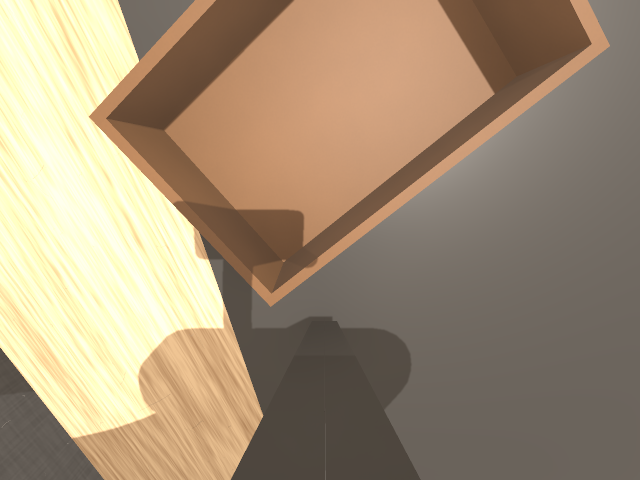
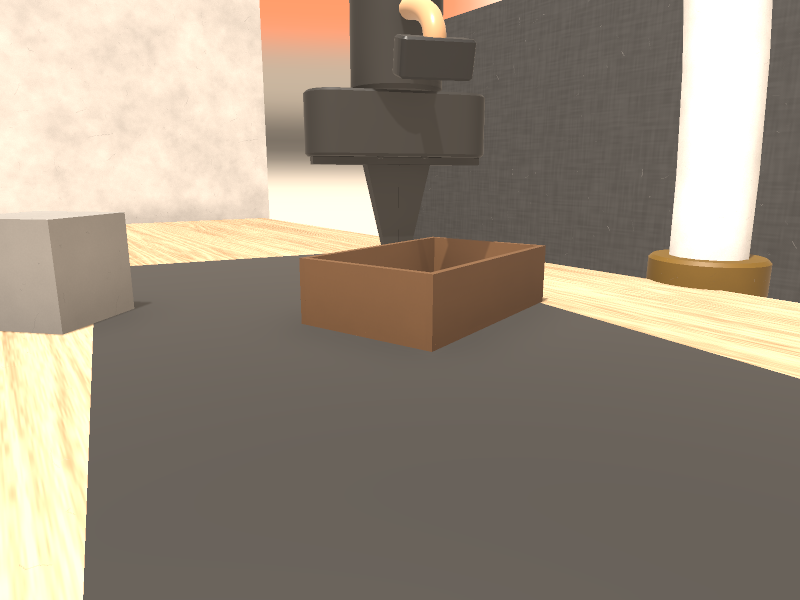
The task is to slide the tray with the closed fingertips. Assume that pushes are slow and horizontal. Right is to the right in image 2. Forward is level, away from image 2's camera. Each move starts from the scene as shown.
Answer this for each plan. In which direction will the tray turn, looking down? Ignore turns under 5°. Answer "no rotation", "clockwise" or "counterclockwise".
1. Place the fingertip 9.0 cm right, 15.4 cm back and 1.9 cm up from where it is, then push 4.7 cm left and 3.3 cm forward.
no rotation
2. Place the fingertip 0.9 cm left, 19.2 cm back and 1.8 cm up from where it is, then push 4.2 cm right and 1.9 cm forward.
counterclockwise
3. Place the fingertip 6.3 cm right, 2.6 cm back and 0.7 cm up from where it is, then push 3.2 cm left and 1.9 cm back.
counterclockwise
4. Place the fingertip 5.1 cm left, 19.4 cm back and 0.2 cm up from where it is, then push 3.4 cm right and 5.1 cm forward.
no rotation
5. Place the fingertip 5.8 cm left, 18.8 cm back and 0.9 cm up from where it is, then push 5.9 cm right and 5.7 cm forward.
no rotation
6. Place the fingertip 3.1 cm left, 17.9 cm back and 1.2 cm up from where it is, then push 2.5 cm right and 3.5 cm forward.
no rotation
